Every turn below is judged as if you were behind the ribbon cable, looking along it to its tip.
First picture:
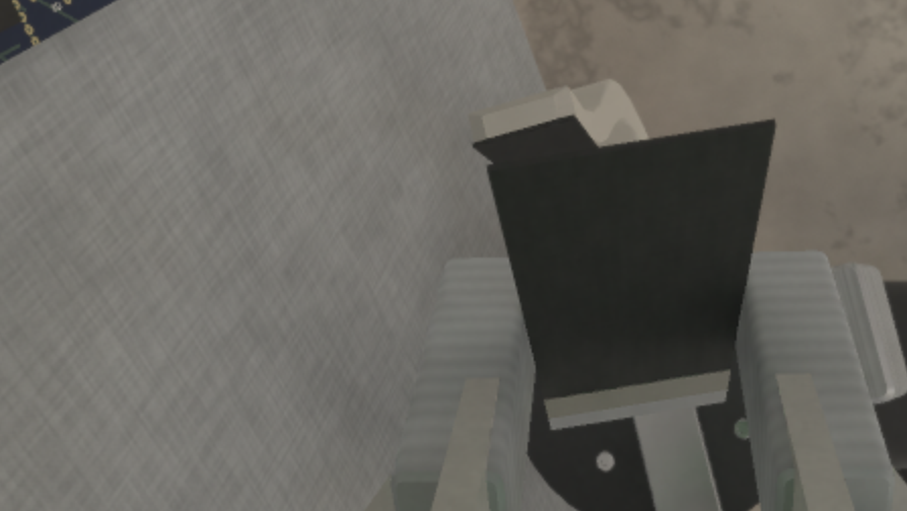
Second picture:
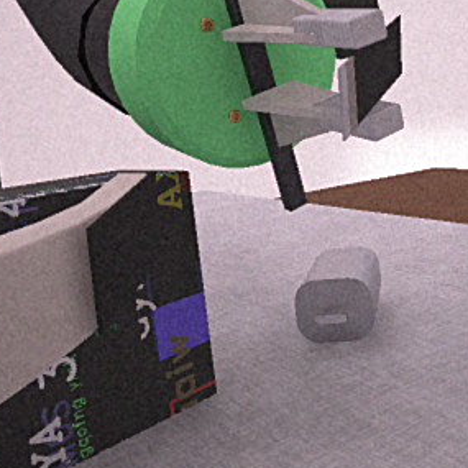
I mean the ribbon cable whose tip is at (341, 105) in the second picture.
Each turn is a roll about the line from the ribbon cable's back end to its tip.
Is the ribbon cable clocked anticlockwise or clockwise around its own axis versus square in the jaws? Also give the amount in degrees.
Anticlockwise, 9 deg

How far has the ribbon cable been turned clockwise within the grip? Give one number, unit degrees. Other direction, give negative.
-9
